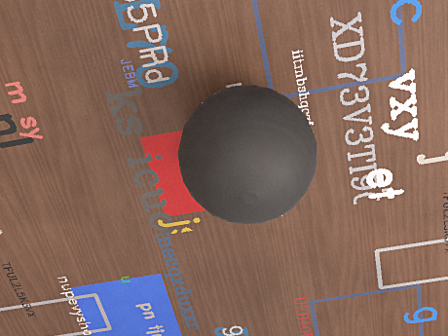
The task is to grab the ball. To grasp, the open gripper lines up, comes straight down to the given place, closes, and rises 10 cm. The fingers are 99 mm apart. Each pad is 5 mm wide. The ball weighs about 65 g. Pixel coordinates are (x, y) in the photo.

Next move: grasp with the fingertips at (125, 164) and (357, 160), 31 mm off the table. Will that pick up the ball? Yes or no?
Yes
